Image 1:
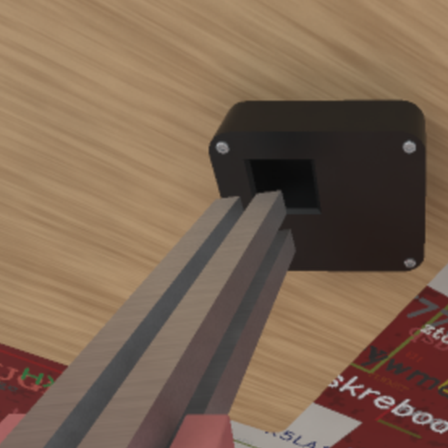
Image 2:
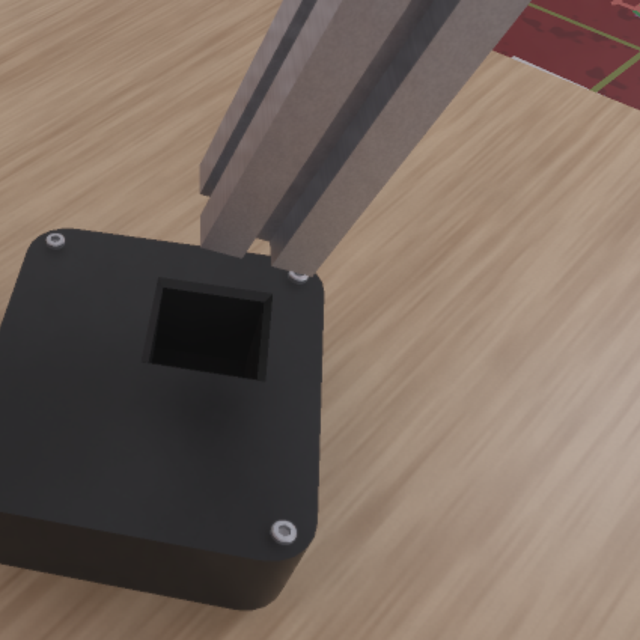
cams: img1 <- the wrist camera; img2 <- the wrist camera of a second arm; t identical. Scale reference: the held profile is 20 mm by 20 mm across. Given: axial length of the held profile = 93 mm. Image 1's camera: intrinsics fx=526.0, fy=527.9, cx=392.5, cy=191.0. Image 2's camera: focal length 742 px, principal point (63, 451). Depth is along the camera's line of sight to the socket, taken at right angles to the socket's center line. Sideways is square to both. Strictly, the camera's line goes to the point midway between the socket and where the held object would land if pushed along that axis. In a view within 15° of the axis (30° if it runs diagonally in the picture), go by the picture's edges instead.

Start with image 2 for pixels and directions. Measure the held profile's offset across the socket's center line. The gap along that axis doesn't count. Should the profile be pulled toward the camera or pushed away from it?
pulled
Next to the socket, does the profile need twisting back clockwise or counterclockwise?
clockwise
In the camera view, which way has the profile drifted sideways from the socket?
To the right
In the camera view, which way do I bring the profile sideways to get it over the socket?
To the left
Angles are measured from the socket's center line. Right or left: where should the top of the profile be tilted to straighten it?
left
